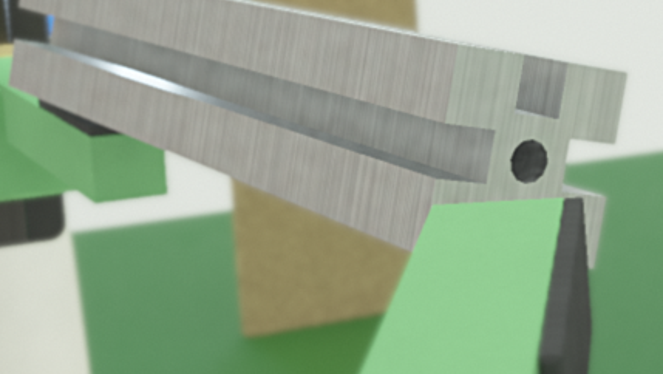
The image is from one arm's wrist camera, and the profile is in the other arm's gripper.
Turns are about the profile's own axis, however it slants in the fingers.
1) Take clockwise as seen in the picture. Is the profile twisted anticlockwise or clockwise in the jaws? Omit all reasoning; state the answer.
Clockwise
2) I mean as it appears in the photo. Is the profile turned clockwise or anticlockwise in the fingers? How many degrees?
13 degrees clockwise
